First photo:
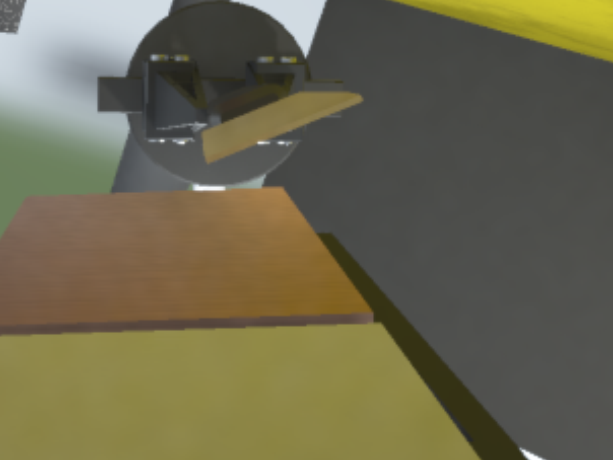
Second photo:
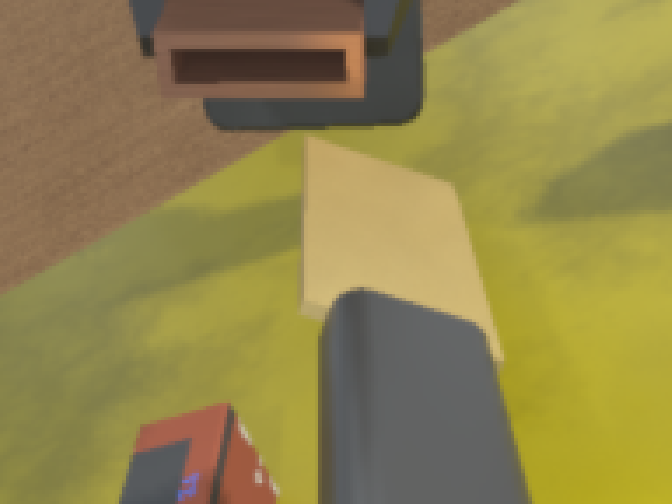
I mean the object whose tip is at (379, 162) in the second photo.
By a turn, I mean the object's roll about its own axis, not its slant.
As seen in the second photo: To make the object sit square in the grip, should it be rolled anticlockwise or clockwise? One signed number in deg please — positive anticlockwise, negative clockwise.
23
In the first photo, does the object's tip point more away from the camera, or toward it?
toward
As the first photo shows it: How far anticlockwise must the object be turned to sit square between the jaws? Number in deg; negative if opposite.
-23
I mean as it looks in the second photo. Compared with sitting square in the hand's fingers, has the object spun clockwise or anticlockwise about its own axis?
clockwise
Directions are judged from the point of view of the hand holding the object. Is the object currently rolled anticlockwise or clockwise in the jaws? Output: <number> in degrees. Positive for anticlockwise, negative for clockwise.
-23
